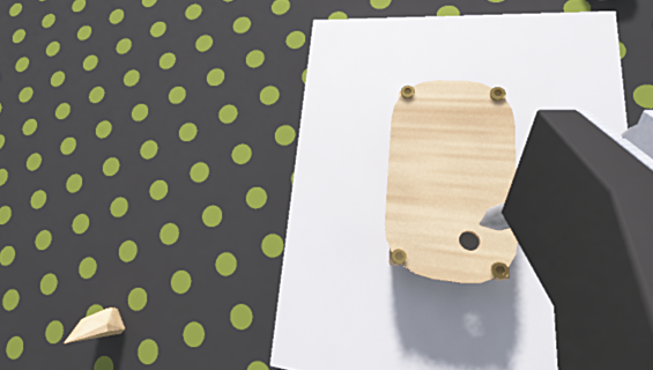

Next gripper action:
Tilt the held nail's top 18 degrees to the left, pivoting on its leading end. Shift the held nail 2 mm to the right and 1 mm toward the top of the picture. Then slide it straight in.
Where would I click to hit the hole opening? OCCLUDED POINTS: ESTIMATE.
[469, 240]
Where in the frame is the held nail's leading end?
[480, 224]
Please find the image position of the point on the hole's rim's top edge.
[467, 230]
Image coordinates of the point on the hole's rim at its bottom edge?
[471, 250]
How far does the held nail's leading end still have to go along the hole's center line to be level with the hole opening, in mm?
Unclear when looking along the axis: roughly 33 to 52 mm. A side view would help.
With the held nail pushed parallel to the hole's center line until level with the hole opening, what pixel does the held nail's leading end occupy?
[462, 243]
